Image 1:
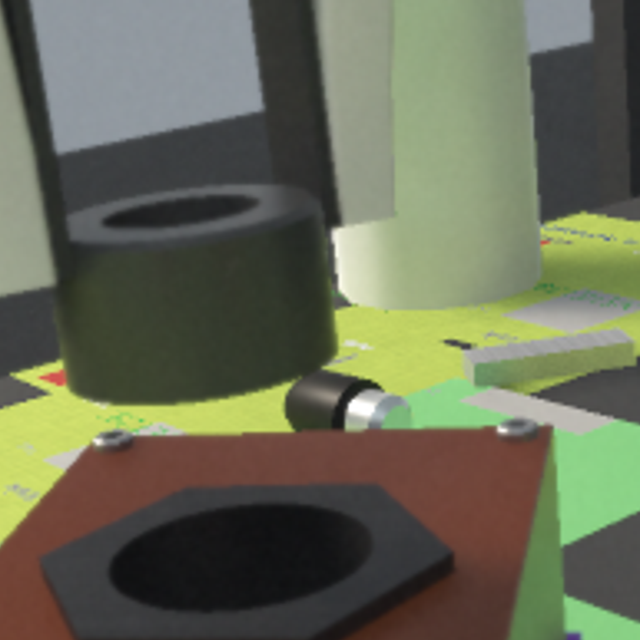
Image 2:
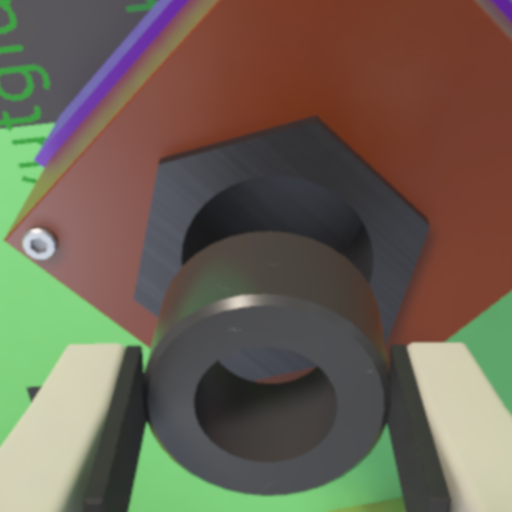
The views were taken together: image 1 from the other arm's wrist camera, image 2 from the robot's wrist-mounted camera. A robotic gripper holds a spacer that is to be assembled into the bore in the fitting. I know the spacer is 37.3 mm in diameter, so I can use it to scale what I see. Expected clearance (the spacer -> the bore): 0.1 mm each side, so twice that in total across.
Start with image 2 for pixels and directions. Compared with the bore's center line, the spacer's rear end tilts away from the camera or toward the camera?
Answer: Toward
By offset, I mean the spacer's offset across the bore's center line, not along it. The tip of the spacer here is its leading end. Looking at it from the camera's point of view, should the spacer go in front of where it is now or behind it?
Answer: behind
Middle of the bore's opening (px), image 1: (241, 554)
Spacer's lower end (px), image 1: (203, 363)
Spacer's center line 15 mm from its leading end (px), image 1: (187, 256)
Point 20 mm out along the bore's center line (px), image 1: (224, 421)
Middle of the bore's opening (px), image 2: (276, 263)
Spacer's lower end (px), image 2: (269, 331)
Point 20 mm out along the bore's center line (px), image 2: (274, 320)
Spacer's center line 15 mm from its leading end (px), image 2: (266, 382)
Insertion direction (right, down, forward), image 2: [0.04, -0.54, 0.84]
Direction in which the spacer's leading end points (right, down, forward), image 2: [0.04, -0.51, 0.86]
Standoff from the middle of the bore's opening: 28 mm
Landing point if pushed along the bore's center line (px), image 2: (273, 250)
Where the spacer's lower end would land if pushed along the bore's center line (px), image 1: (227, 549)
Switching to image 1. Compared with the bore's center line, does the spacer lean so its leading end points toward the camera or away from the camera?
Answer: Toward
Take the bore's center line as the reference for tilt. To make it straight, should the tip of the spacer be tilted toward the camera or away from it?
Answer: The tip should be tilted 2° away from the camera.
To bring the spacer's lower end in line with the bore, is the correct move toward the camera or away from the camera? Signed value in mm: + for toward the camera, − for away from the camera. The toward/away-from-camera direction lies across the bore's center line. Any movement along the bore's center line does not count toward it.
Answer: +2
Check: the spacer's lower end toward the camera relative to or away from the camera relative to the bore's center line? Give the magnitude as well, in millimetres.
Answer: 2 mm away
